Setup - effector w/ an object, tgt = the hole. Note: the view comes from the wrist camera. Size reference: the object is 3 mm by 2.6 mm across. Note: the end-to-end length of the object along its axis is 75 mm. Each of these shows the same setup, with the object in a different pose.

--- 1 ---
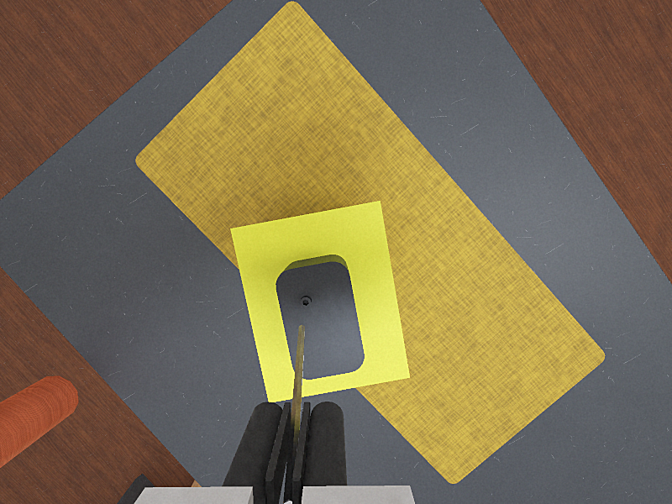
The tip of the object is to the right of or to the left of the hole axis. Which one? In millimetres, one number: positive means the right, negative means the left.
2

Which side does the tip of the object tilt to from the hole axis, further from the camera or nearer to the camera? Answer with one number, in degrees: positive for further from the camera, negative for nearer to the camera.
-8

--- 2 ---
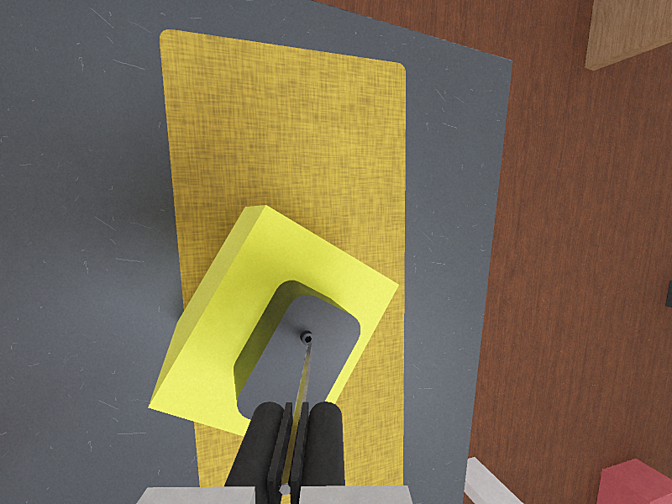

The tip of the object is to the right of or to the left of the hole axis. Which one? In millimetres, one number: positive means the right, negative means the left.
0
